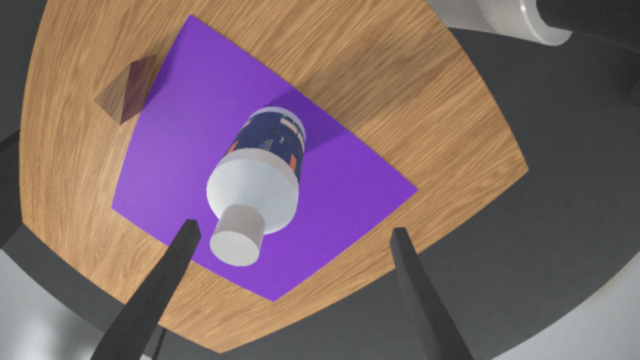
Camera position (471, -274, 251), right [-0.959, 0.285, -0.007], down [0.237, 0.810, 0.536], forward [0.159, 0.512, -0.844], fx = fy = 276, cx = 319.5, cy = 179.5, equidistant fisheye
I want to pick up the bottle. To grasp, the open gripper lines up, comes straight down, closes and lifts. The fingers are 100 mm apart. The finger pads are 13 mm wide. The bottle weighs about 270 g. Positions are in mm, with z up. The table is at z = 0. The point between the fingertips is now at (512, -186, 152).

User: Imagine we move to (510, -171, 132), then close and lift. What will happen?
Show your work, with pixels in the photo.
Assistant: Open fingertips: (224, 224) and (390, 230)
Their height above the table: 132 mm
Way in: a finger hits the bottle at (210, 239).
Answer: A finger hits the bottle on the way in.

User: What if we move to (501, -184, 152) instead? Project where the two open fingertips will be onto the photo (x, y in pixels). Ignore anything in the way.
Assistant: (217, 228) and (410, 234)

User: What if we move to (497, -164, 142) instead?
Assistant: (245, 241) and (416, 244)

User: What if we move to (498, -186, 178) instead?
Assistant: (204, 263) and (430, 269)

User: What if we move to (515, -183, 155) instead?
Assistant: (195, 238) and (386, 246)
